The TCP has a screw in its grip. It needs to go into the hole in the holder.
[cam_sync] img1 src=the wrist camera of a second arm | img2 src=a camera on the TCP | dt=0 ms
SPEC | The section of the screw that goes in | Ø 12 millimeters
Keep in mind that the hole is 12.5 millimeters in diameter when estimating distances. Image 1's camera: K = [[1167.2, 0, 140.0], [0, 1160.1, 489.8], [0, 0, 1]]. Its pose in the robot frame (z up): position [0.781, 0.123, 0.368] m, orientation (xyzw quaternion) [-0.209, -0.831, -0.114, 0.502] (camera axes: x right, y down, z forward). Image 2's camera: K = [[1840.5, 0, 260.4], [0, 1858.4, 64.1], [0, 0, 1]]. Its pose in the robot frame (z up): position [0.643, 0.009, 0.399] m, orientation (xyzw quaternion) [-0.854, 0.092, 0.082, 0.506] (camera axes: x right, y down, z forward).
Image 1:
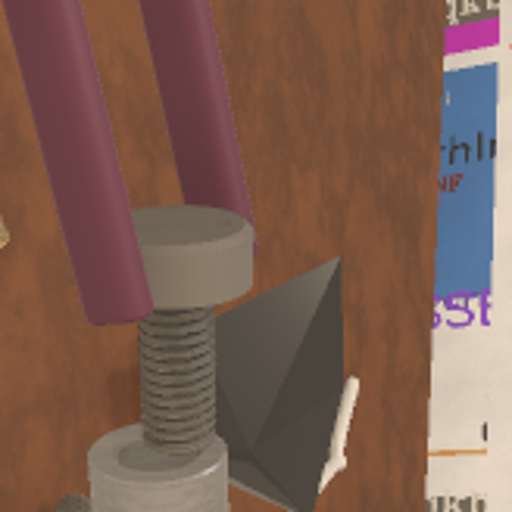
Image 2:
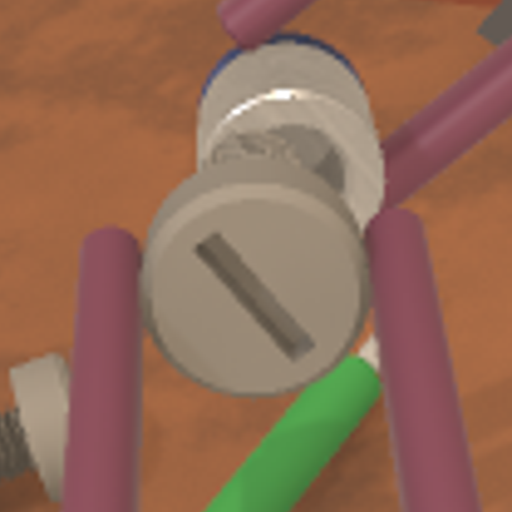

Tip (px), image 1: [178, 438]
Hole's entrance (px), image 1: [157, 450]
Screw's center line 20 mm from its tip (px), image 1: [176, 320]
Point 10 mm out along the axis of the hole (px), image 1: [153, 392]
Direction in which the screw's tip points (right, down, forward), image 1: [0.03, 0.88, 0.48]
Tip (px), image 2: [252, 176]
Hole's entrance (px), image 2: [291, 182]
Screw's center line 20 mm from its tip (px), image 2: [254, 241]
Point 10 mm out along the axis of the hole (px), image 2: [295, 215]
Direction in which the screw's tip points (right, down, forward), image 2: [-0.01, -0.28, 0.96]
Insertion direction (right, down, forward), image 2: [-0.03, -0.30, 0.95]
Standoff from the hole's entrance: 0.3 mm
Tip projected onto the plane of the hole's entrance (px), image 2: [252, 175]
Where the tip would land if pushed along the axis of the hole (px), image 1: [179, 440]
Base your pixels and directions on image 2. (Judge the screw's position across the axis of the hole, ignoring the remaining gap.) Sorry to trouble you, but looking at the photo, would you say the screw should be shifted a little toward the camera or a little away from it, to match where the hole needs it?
away
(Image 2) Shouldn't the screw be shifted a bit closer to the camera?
No
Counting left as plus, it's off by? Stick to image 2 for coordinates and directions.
4.5 mm
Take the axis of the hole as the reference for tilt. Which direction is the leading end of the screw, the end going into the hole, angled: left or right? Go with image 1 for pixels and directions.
left
